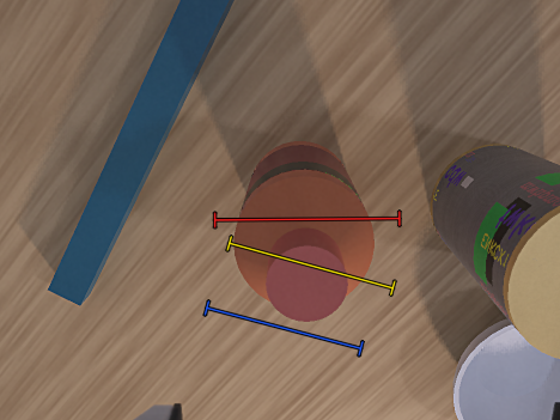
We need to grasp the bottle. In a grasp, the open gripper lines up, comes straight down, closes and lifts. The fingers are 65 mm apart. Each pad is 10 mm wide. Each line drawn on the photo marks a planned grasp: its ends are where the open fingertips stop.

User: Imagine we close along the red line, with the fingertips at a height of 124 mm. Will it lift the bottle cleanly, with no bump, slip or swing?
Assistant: No.
